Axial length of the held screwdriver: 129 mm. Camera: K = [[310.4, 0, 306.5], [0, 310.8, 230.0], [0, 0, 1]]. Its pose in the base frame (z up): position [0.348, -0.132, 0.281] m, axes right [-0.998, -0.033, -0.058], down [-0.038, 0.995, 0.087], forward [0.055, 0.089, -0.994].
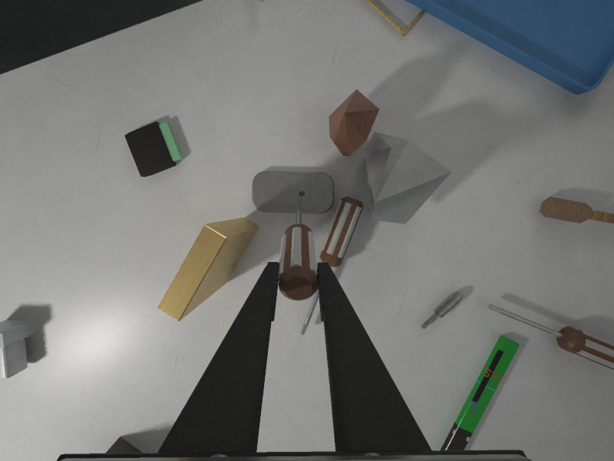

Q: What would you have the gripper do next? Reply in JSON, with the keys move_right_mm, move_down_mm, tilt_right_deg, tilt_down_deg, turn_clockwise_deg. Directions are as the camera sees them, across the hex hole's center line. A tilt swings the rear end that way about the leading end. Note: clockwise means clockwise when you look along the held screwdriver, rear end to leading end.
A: {"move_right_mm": 2.6, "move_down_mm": -6.5, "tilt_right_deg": -4, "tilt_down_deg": -20, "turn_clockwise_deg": 0}
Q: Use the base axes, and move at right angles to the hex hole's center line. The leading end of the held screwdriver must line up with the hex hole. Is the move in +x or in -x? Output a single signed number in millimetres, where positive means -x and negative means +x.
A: +2
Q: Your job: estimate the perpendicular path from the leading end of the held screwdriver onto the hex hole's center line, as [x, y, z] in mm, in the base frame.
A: [-2.4, -6.5, 0.0]
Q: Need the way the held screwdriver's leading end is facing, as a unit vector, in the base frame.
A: [0.09, -0.34, -0.93]
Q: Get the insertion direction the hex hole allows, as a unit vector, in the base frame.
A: [0.00, 0.00, -1.00]
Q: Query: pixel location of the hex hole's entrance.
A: (302, 193)
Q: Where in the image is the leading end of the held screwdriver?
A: (299, 201)
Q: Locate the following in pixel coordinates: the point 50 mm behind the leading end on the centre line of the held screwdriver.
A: (298, 224)
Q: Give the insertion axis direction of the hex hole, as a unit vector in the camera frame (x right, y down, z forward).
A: [0.06, -0.09, 0.99]
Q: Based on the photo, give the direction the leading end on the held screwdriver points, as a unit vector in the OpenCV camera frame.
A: [-0.02, -0.43, 0.90]
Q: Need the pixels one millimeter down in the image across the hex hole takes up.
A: 1.1
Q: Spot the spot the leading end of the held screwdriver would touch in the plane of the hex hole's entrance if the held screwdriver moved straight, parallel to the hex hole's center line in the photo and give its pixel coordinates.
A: (299, 201)
